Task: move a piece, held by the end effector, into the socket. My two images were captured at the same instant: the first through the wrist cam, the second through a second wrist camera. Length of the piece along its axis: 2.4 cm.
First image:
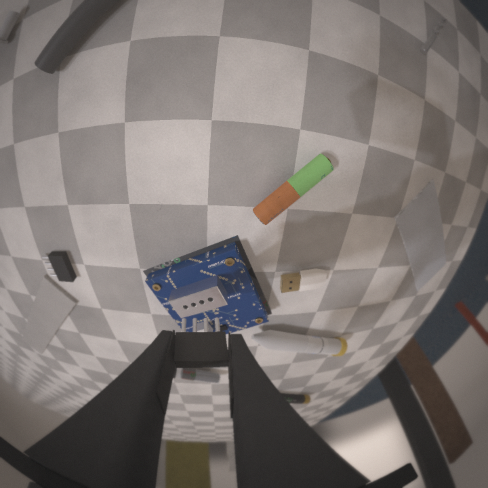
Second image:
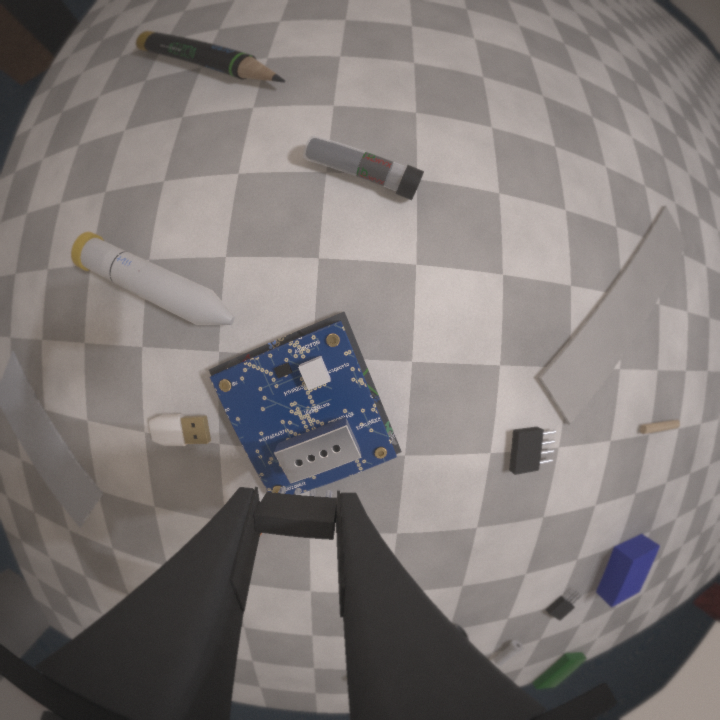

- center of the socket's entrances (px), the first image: (197, 303)
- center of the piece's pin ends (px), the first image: (200, 319)
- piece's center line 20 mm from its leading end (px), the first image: (201, 356)
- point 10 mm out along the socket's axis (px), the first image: (196, 317)
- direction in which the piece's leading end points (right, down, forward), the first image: [-0.15, -0.51, 0.85]
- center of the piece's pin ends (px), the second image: (306, 491)
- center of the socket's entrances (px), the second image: (317, 456)
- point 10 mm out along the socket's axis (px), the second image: (316, 468)
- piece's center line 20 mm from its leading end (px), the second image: (295, 520)
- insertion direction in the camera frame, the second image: [-0.08, -0.10, 0.99]
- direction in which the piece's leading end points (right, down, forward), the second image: [-0.01, 0.00, 1.00]
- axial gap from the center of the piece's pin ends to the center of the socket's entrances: 17 mm
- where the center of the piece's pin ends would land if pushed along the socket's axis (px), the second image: (309, 468)
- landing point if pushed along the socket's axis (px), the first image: (202, 296)

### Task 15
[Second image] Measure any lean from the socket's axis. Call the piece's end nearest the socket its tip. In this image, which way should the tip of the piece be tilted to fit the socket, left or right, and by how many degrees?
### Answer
Left, 5.0 degrees

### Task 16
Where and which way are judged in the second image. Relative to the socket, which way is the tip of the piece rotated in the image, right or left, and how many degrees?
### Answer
Right, 5.0 degrees

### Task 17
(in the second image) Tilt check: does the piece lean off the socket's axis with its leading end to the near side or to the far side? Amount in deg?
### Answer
far side, 5.0°

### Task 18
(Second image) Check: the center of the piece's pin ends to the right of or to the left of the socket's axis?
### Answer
left

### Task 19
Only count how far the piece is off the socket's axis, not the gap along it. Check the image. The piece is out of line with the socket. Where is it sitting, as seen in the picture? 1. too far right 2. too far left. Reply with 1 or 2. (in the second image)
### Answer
2

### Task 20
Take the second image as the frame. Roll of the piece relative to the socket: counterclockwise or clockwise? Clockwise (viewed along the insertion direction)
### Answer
clockwise

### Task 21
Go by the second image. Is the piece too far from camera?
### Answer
Yes

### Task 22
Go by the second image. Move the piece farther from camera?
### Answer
No

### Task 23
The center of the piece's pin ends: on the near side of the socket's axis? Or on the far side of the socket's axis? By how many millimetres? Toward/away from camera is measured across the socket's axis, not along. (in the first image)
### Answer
near side, 6 mm

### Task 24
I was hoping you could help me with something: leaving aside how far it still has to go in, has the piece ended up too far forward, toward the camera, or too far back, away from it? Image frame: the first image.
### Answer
forward
